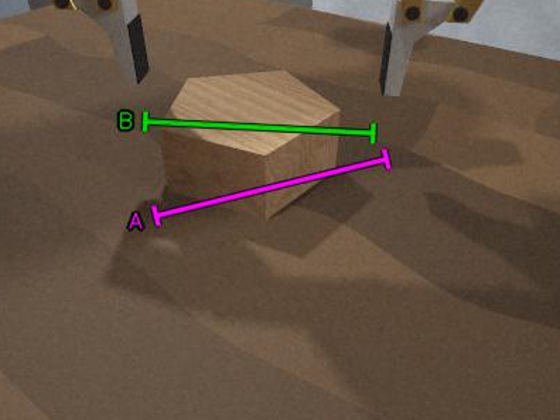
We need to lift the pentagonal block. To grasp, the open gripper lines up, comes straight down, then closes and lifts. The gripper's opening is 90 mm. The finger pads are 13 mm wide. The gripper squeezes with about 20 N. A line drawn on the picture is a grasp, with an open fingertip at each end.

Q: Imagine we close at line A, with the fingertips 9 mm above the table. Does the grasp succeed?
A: No
